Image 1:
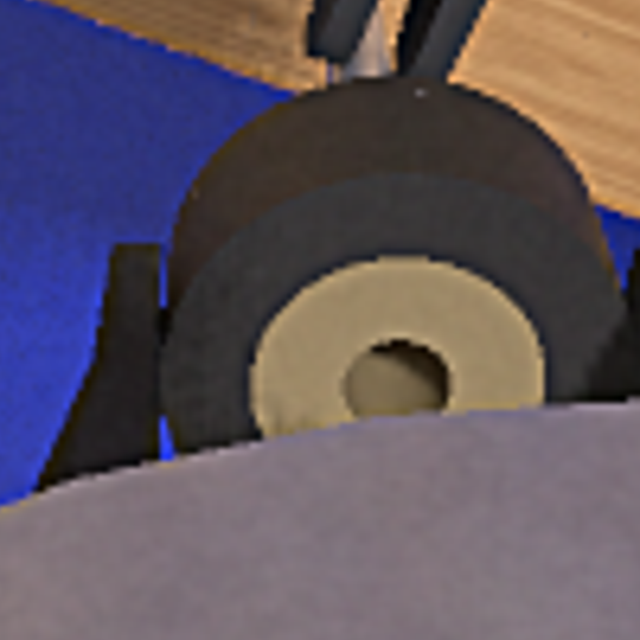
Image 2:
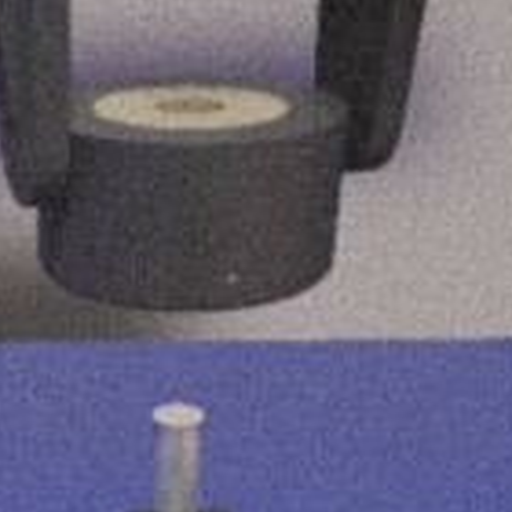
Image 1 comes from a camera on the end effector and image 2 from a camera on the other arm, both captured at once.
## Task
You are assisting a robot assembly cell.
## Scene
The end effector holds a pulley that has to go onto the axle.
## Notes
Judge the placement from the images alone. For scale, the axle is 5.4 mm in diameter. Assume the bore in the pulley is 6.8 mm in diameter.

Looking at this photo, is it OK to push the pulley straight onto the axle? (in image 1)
Yes. It's lined up and straight, so push it straight on.
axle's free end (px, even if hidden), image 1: [369, 161]
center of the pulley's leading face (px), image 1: [382, 269]
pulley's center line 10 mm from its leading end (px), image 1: [392, 344]
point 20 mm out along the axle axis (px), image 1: [385, 291]
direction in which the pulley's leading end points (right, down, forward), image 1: [0.06, -0.50, 0.86]
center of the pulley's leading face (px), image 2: [183, 263]
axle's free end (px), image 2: [178, 415]
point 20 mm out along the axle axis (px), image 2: [185, 232]
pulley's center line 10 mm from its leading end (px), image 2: [187, 162]
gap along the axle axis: 16.9 mm
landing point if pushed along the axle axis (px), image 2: [178, 415]
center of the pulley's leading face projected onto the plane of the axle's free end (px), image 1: [369, 161]
